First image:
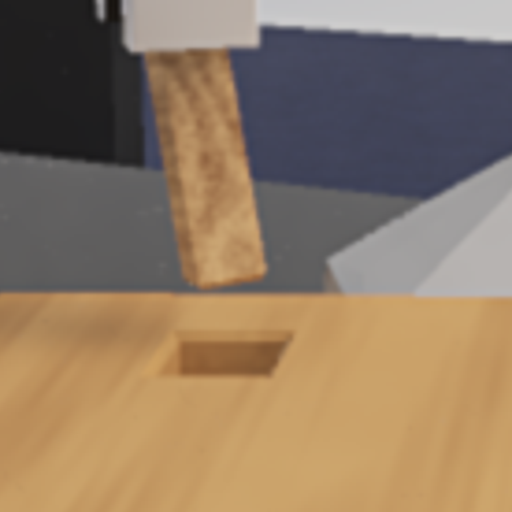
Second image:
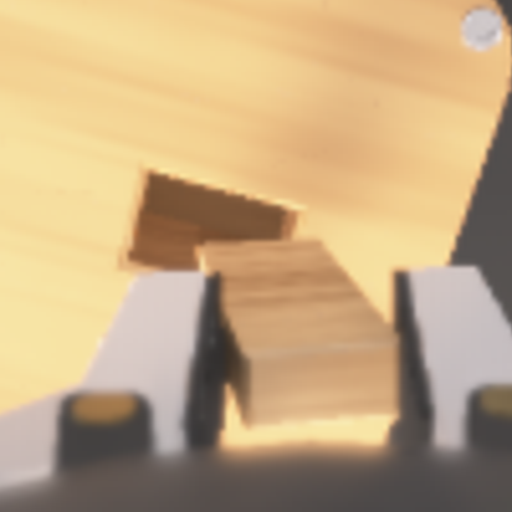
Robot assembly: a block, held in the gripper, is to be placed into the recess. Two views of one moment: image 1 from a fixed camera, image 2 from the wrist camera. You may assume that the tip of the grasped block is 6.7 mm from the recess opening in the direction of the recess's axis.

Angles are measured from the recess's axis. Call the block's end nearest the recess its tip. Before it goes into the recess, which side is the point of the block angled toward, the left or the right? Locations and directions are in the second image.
It's angled toward the left.
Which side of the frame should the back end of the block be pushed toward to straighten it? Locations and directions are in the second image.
Left
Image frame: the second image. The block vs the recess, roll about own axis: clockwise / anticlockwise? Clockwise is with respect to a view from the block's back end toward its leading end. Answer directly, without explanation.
anticlockwise
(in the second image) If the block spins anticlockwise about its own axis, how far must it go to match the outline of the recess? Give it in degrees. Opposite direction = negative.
-17
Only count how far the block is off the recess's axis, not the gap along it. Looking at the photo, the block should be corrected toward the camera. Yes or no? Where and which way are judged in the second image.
Yes
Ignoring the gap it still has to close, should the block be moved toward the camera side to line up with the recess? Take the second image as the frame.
Yes
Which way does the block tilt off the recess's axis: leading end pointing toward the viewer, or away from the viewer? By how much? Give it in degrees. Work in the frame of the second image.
9° away
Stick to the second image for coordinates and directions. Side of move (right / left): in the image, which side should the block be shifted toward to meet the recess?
Left
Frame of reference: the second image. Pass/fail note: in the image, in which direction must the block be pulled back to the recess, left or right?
Left
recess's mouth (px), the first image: (220, 352)
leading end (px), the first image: (225, 281)
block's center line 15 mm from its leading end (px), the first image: (202, 150)
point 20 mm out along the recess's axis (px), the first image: (215, 175)
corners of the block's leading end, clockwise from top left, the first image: (190, 284), (243, 274), (260, 279), (205, 289)
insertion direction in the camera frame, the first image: [0.03, 0.98, 0.21]
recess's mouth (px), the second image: (212, 239)
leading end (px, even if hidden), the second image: (258, 270)
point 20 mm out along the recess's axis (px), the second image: (201, 302)
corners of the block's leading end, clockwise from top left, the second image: (202, 248), (311, 241), (313, 291), (205, 299)
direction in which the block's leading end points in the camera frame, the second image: [-0.17, -0.31, 0.94]
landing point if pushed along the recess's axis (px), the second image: (260, 250)
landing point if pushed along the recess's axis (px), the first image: (226, 339)
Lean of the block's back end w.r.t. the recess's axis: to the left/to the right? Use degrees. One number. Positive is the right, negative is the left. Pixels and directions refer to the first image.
-8
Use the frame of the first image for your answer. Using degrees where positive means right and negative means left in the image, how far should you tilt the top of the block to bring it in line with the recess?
8°
